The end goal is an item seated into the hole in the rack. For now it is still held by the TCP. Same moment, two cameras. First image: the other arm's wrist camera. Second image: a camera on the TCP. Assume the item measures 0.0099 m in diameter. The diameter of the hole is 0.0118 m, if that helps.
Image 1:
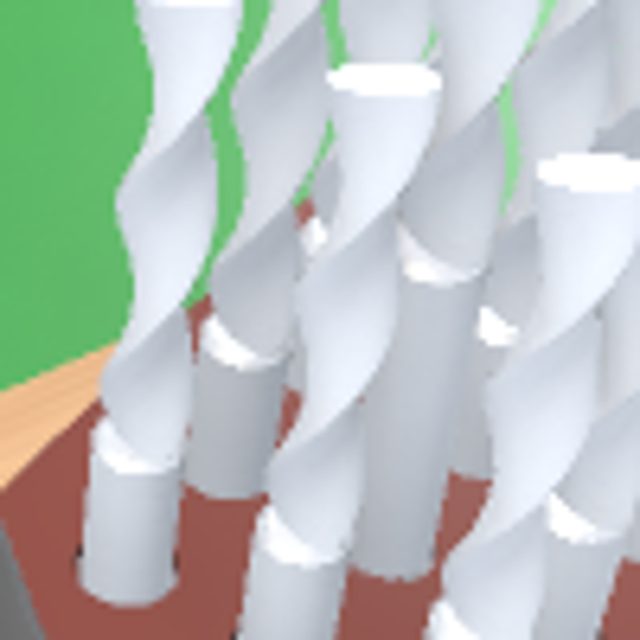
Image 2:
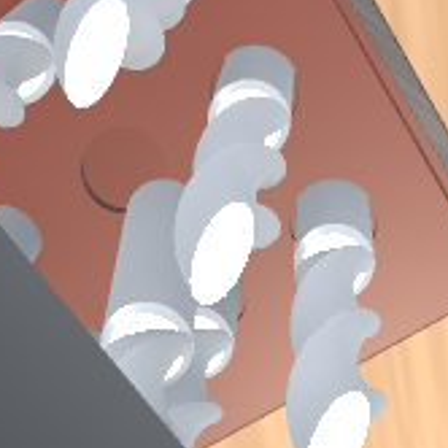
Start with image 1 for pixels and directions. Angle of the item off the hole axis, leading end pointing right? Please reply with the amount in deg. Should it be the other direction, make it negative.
1

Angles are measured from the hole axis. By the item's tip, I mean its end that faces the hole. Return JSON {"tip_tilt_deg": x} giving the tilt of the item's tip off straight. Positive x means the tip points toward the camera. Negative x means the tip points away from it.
{"tip_tilt_deg": -4}

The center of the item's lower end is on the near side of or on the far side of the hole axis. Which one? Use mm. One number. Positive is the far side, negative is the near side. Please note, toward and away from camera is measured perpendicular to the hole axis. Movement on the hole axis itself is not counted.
-7.2

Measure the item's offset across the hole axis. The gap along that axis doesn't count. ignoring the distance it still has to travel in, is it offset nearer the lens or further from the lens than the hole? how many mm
nearer the lens, 7.2 mm
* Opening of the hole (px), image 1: [383, 544]
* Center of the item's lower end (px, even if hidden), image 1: [385, 547]
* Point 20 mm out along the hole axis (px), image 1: [409, 418]
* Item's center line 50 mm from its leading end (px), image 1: [443, 216]
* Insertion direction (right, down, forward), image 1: [0.04, 0.68, 0.73]
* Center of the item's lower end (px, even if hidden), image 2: [164, 213]
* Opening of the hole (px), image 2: [124, 170]
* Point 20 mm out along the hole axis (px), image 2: [106, 207]
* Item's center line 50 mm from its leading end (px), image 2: [145, 360]
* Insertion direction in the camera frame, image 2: [0.08, -0.39, 0.92]
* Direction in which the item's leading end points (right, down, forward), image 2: [0.04, -0.45, 0.89]
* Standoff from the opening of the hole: 7.4 mm
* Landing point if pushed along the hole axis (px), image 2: [169, 200]
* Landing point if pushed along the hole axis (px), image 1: [375, 592]
